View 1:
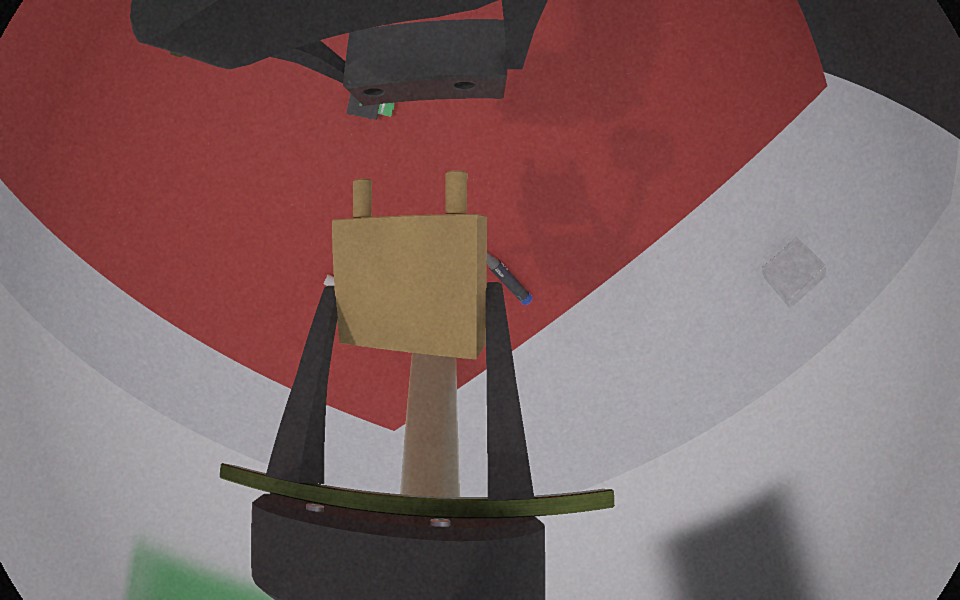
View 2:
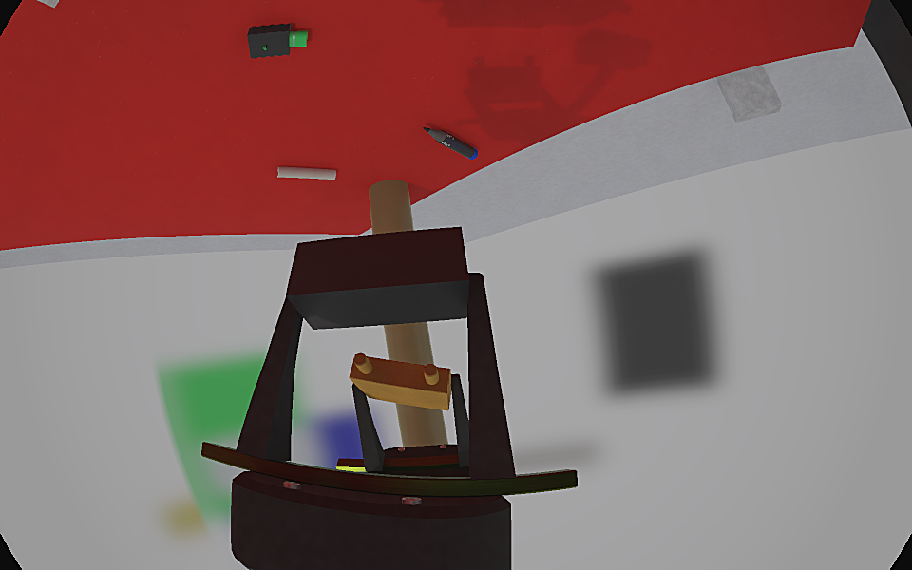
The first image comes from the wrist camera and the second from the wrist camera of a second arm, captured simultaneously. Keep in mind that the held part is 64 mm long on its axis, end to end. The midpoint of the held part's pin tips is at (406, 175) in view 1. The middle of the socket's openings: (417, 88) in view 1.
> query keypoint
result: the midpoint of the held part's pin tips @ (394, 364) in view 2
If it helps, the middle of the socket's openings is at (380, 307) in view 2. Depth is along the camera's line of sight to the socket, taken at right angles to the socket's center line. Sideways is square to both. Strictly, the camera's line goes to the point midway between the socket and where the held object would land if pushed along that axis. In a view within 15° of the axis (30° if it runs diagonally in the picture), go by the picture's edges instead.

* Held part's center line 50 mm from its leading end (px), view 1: (408, 311)

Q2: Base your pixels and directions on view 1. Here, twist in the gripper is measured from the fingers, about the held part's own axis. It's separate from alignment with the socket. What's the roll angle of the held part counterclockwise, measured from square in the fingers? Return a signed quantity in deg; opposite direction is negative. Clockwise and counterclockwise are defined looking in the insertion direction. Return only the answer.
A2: 13
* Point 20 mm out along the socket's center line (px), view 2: (389, 328)
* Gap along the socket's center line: 39.3 mm

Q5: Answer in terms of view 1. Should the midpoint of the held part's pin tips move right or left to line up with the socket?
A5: Right

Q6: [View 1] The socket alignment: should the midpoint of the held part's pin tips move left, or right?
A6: Right
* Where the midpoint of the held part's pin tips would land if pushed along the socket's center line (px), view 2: (377, 332)

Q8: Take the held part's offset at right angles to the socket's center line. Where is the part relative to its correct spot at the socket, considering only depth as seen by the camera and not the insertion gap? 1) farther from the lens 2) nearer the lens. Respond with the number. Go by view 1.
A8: 2

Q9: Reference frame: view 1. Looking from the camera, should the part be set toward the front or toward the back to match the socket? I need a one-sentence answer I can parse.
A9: It should be set toward the back.
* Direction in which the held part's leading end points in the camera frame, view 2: [0.00, -0.55, -0.83]

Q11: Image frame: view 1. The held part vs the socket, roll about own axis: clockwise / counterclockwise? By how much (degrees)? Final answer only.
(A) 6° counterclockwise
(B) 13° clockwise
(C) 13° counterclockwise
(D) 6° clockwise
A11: C
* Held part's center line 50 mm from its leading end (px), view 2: (407, 389)

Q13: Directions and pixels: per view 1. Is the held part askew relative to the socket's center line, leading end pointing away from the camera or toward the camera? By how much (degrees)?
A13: 0°
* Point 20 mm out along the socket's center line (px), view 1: (416, 133)
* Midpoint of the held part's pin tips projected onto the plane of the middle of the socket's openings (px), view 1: (409, 77)

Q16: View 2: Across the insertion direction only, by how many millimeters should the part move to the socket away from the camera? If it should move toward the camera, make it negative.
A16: +10.4 mm
